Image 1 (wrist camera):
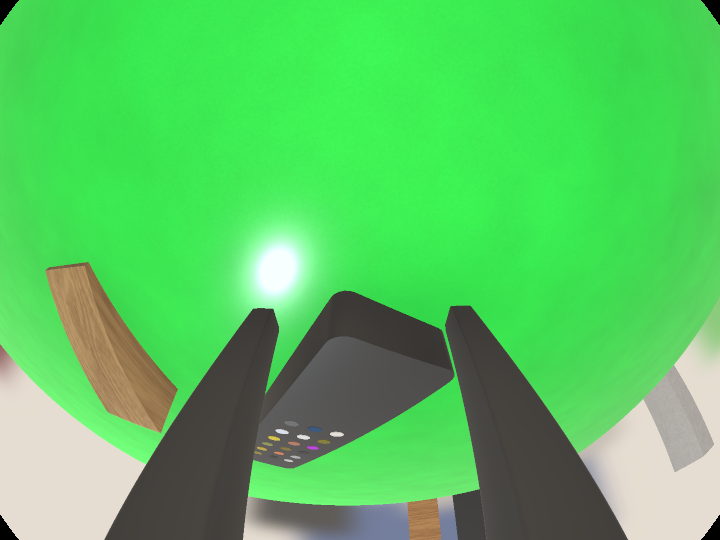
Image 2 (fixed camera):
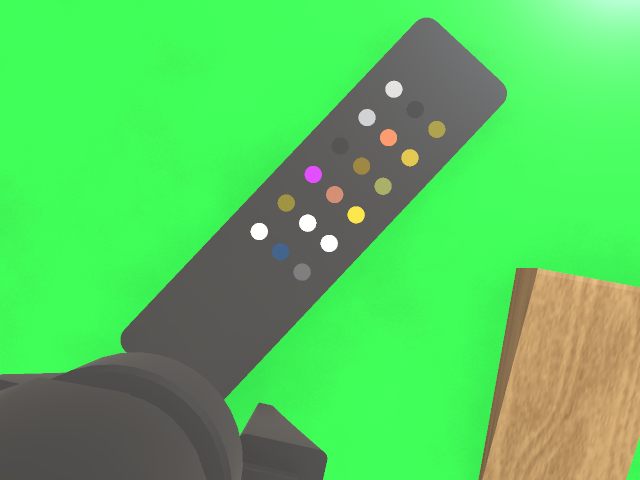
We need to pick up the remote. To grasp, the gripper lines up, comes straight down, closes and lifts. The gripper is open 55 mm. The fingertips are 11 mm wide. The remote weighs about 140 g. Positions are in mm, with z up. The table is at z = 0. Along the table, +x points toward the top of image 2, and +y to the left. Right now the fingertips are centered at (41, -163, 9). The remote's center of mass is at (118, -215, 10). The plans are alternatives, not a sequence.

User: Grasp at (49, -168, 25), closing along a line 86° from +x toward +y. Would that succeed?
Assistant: No

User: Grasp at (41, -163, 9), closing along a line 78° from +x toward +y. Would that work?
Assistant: No.
